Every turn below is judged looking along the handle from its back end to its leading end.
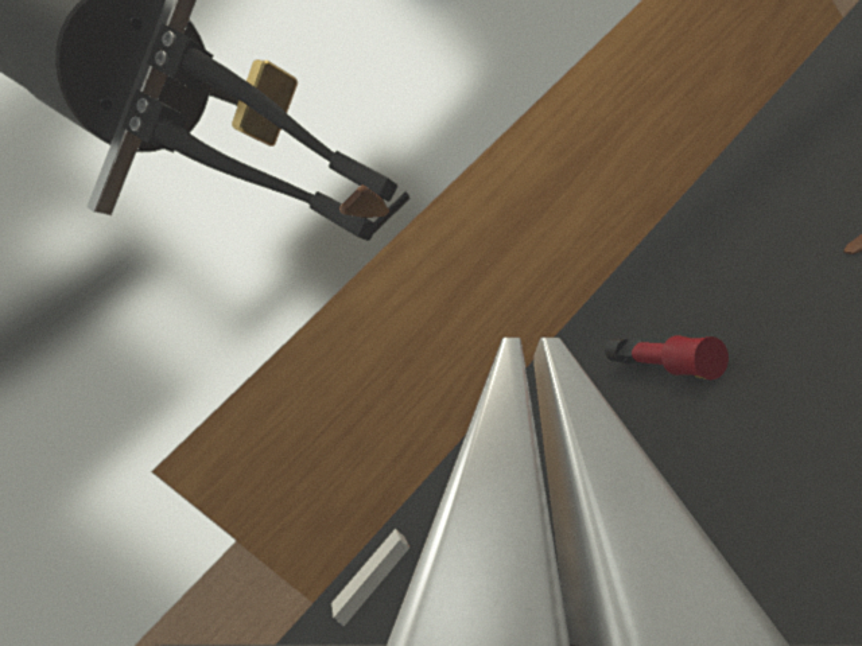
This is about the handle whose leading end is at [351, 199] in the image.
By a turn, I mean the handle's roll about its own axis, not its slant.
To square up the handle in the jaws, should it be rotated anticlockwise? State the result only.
No

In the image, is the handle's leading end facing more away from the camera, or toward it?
Toward

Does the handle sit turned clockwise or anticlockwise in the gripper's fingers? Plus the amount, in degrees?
Anticlockwise, 18 degrees
